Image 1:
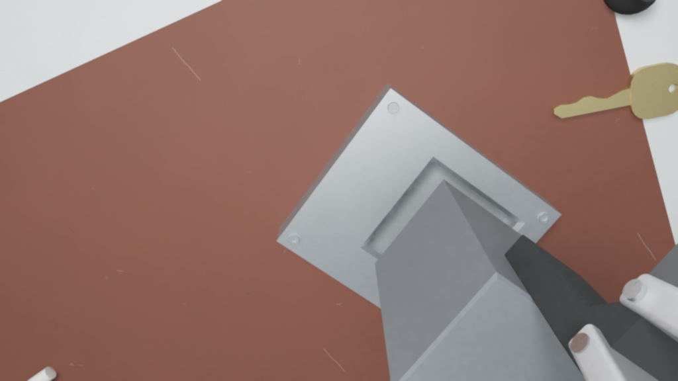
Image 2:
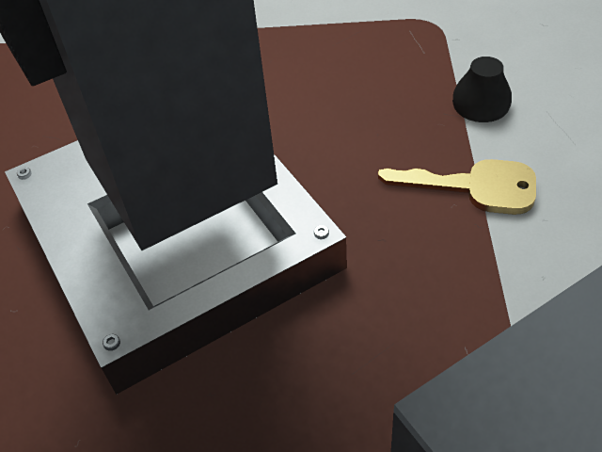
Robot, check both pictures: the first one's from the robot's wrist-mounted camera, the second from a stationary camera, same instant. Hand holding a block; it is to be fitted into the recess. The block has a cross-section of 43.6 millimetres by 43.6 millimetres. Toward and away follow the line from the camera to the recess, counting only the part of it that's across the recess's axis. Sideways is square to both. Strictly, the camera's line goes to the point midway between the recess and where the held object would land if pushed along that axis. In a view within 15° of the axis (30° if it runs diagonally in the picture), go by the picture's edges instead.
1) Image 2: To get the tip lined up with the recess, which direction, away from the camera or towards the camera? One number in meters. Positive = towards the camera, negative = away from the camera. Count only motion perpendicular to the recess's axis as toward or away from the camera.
0.0009

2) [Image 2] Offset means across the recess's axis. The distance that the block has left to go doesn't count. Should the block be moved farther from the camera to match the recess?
No

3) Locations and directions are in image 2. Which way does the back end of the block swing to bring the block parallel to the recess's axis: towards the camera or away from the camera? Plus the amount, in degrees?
0°
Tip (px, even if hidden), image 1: (451, 251)
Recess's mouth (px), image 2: (188, 218)

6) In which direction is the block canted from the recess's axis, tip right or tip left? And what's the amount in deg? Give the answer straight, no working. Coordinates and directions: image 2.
0°
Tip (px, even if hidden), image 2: (179, 173)
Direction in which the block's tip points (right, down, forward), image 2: [0.06, 0.64, 0.76]
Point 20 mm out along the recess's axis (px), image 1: (450, 254)
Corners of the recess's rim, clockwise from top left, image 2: (94, 204), (219, 147), (287, 232), (152, 302)
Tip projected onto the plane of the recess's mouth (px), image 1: (443, 232)

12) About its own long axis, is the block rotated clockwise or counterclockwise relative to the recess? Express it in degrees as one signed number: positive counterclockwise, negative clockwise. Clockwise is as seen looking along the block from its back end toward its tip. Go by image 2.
0

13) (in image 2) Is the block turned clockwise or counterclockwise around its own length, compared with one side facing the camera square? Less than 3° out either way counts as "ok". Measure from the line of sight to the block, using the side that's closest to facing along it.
Counterclockwise
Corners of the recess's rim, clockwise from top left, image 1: (433, 162), (518, 224), (449, 302), (366, 246)
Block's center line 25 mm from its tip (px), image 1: (463, 280)
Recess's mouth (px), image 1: (442, 235)
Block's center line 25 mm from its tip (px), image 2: (162, 110)
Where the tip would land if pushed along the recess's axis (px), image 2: (191, 215)
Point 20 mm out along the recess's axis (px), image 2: (176, 175)
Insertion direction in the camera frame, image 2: [0.06, 0.64, 0.76]
